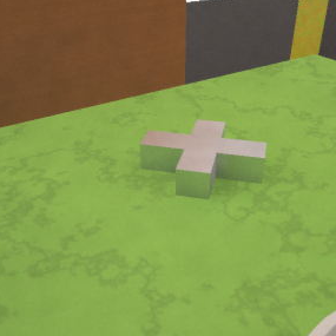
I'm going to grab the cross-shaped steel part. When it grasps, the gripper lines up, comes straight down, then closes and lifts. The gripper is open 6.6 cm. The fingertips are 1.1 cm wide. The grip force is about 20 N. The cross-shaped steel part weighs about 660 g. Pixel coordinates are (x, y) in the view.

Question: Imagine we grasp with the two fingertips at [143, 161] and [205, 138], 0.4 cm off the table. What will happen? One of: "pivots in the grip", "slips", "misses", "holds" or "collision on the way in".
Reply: collision on the way in
